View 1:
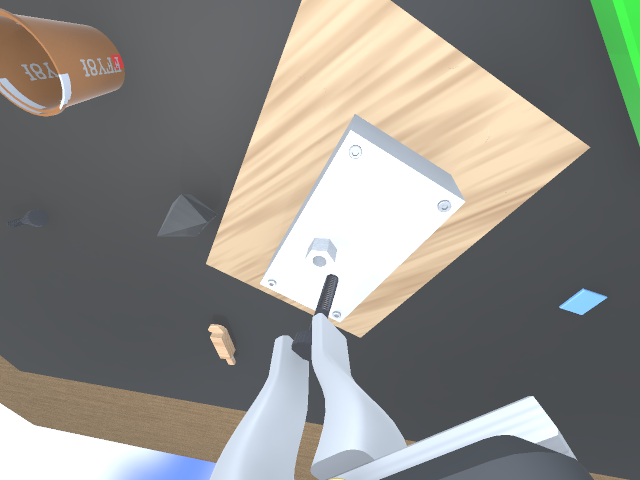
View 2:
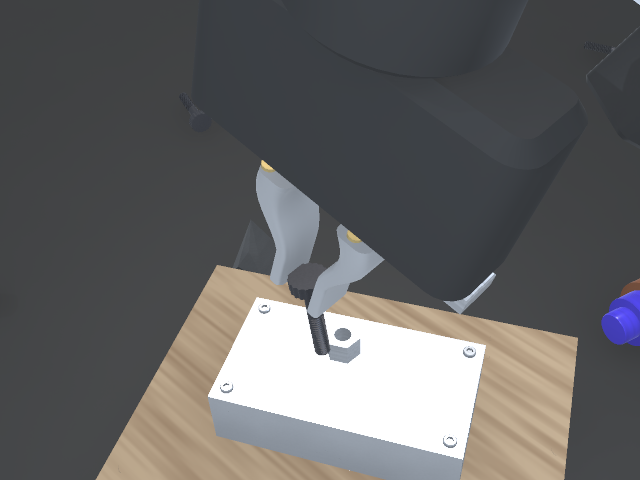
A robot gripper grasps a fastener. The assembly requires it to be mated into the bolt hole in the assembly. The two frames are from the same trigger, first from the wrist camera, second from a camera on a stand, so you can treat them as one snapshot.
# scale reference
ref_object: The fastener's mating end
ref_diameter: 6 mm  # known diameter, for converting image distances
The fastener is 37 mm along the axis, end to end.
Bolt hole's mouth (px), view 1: (319, 261)
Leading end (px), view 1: (332, 278)
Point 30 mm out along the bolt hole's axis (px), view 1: (306, 315)
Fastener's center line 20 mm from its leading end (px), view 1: (321, 314)
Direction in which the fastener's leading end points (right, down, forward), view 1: [0.26, -0.64, 0.72]
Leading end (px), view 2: (322, 350)
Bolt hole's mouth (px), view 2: (342, 334)
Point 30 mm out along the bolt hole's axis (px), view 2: (341, 279)
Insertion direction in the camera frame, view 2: [0.04, 0.72, 0.69]
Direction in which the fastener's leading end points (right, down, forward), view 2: [0.14, 0.77, 0.62]
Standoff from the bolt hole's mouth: 0.5 mm
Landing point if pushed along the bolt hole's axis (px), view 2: (322, 351)
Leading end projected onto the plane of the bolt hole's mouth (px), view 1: (332, 277)

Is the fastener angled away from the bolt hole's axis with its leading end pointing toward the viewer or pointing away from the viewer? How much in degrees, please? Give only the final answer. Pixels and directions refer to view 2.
5° toward

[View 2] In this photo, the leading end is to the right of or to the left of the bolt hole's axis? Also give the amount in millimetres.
7.7 mm left

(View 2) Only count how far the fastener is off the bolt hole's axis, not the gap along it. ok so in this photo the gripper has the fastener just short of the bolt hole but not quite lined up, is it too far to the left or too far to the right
too far to the left

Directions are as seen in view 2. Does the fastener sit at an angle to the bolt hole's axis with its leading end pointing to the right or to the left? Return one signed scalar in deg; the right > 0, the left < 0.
6

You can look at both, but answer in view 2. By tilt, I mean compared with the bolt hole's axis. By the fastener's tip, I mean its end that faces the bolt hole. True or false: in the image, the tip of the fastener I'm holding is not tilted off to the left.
True

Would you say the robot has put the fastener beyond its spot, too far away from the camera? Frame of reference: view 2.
No

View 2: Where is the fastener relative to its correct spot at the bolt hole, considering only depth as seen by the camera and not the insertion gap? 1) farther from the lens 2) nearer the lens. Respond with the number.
2
